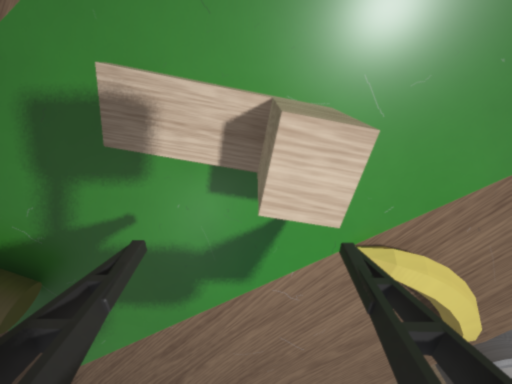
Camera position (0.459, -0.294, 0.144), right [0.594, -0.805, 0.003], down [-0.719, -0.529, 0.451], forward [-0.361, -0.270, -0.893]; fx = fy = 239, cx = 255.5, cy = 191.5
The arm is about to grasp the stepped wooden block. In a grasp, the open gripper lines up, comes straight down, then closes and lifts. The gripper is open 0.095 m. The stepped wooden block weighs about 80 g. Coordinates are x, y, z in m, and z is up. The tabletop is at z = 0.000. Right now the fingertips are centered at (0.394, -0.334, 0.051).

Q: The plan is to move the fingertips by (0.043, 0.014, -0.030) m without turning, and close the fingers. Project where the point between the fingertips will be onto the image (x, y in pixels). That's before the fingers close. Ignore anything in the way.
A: (271, 144)

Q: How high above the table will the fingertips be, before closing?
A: 0.021 m

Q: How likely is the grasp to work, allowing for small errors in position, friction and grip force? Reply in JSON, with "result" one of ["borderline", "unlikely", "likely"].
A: {"result": "likely"}

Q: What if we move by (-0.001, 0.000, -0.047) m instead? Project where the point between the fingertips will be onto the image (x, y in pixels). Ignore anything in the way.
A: (245, 201)

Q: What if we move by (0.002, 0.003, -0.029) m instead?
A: (244, 209)

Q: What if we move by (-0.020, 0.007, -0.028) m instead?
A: (218, 231)

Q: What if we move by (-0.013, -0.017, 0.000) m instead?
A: (255, 276)

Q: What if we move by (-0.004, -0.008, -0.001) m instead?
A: (252, 258)

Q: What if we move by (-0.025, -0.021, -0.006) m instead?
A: (248, 284)
